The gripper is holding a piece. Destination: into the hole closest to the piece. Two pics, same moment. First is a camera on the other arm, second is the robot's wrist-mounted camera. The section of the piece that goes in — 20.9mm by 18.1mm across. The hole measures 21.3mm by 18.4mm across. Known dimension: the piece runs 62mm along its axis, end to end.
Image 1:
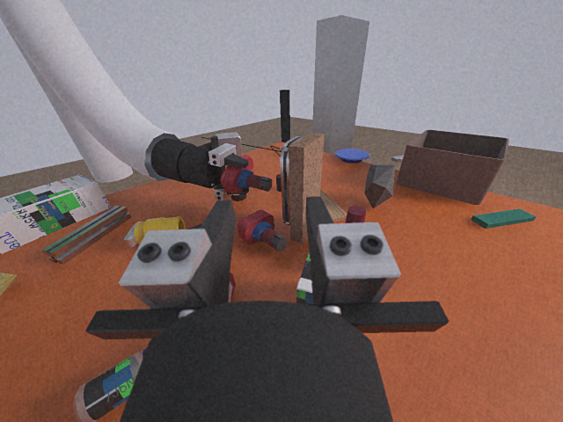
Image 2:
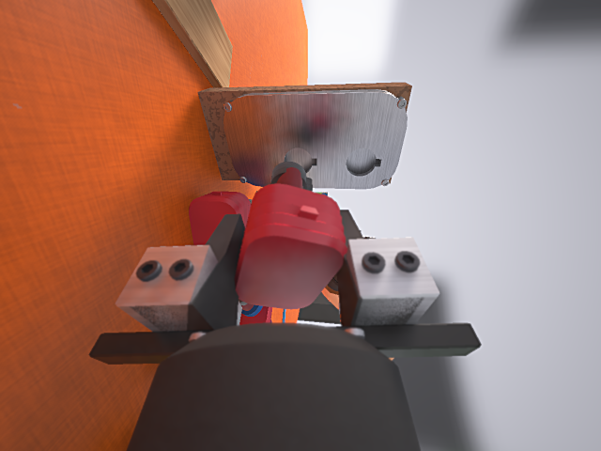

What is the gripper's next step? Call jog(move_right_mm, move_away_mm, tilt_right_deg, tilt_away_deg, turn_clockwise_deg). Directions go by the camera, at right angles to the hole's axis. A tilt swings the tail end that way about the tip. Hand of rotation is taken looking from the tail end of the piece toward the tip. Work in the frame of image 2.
jog(2.4, 4.9, -9, -5, -21)
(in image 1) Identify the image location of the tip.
(269, 185)
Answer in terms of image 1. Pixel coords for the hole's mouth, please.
(288, 191)
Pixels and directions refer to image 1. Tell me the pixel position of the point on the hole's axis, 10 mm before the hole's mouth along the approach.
(281, 189)
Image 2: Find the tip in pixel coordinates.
(289, 176)
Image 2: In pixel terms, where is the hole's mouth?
(298, 162)
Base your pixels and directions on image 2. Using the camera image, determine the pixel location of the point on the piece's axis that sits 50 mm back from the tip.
(285, 251)
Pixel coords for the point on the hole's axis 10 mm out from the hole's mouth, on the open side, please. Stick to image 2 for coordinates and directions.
(296, 168)
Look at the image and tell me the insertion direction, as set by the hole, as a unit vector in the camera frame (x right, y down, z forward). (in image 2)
[0.12, -0.61, 0.78]
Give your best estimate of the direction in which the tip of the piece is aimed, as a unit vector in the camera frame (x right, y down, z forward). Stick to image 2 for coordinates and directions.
[-0.01, -0.72, 0.70]
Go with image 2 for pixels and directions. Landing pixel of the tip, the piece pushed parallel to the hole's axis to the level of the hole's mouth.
(297, 153)
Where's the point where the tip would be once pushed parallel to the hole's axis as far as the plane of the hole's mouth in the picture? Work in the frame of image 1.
(290, 189)
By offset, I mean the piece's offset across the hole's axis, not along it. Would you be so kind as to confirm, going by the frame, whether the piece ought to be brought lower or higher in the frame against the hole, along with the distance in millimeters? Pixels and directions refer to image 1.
Lower, 2.3 mm
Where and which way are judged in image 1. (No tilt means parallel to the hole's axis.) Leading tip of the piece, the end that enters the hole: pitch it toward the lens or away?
Toward the lens
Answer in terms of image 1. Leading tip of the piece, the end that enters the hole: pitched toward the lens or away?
Away
